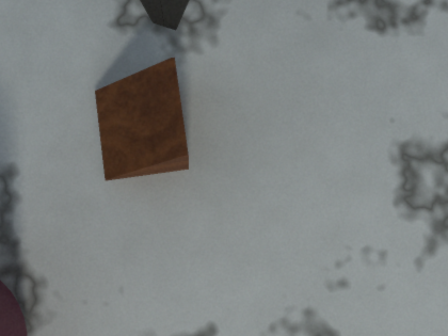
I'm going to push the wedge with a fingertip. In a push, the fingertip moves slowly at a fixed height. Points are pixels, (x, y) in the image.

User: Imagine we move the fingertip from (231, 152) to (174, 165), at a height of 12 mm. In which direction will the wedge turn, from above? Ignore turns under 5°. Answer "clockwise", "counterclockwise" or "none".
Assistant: clockwise
